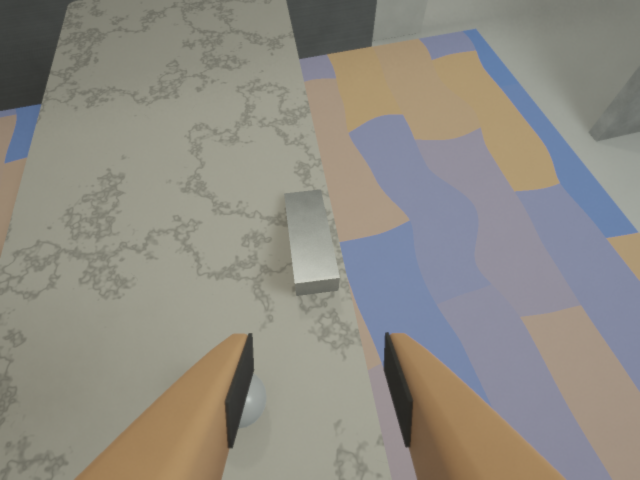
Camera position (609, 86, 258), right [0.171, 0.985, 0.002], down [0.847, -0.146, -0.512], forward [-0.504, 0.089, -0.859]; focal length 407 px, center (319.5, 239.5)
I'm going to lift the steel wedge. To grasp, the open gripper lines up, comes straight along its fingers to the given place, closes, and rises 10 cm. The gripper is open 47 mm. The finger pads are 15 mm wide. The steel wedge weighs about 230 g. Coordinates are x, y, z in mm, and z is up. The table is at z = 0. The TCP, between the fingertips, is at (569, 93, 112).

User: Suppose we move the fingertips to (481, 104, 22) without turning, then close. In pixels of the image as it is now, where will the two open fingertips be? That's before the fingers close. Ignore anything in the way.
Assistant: (276, 254) and (348, 254)

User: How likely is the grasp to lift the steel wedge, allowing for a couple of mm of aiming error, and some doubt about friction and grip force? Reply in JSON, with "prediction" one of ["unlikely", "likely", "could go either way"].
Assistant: {"prediction": "could go either way"}
